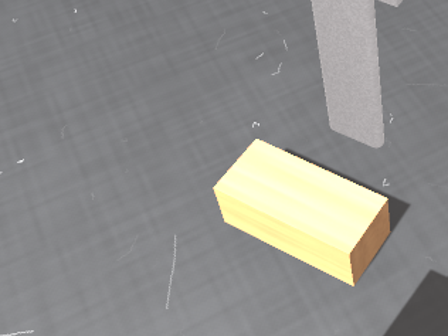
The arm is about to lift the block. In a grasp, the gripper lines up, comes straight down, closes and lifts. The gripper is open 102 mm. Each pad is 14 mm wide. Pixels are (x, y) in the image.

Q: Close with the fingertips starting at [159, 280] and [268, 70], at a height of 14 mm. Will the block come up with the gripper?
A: No
